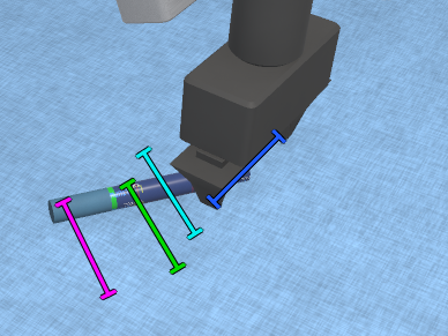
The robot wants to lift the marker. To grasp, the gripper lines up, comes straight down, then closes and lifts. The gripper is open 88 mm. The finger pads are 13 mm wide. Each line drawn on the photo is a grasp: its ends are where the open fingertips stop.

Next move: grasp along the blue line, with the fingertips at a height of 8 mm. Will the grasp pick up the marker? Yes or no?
No
